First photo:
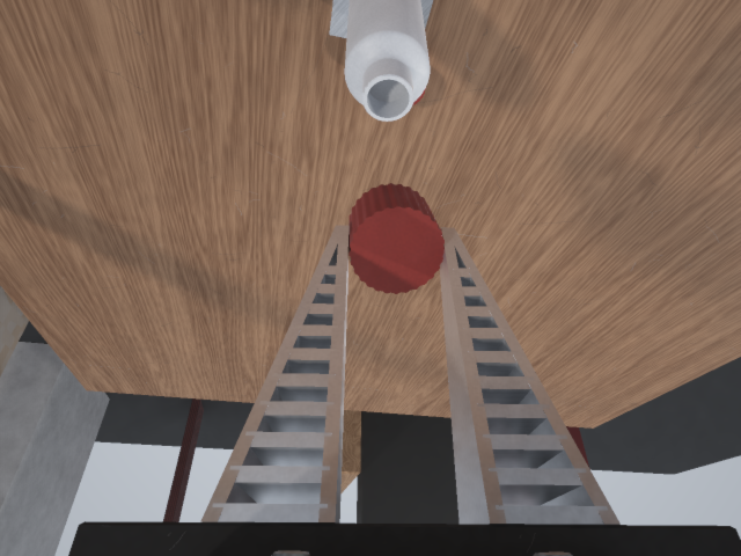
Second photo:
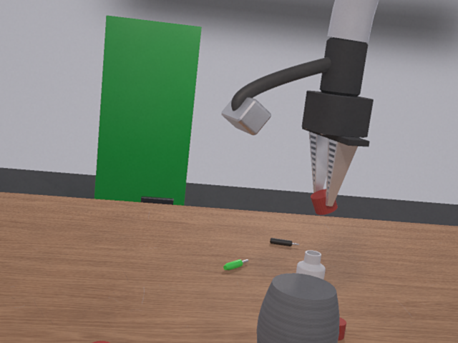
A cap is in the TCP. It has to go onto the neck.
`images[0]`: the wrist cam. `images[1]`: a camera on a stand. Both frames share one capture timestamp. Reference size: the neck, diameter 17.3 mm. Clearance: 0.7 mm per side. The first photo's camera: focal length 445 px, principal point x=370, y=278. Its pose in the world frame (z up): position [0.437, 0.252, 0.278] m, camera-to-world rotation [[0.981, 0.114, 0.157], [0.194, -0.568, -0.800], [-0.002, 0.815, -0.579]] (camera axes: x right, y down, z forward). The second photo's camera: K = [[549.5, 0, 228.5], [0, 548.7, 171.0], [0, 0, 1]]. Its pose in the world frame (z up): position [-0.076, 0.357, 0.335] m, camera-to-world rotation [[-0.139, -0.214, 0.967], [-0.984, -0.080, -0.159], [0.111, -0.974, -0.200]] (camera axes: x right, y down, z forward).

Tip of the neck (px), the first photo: x=388, y=99
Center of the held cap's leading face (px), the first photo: x=390, y=224
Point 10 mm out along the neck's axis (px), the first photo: x=388, y=117
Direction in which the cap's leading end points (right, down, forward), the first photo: [-0.05, -0.48, 0.88]
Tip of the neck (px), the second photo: x=313, y=253
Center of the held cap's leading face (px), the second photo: x=326, y=209
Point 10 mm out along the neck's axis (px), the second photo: x=314, y=244
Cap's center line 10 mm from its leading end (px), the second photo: x=323, y=201
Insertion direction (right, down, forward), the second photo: [-0.11, 0.97, 0.20]
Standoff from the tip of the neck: 48.6 mm
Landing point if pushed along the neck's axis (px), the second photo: x=319, y=253
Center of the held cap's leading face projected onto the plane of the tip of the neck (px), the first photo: x=387, y=120
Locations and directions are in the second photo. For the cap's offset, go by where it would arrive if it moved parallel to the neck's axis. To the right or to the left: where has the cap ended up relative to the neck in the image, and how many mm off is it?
To the right, 6.8 mm
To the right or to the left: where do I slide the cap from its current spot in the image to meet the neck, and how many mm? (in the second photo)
To the left, 6.8 mm
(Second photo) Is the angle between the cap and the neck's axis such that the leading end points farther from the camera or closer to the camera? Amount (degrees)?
11 degrees farther
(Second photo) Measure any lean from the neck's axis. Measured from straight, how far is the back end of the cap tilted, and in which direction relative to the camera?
11°, toward the camera
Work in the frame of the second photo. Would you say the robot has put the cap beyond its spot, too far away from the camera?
Yes
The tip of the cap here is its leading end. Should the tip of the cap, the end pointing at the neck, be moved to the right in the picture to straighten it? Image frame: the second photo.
No
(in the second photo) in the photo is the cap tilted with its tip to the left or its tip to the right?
right
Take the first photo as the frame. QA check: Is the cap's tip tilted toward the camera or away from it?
The tip is tilted 26° away from the camera.
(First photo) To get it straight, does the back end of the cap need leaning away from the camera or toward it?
Away from the camera
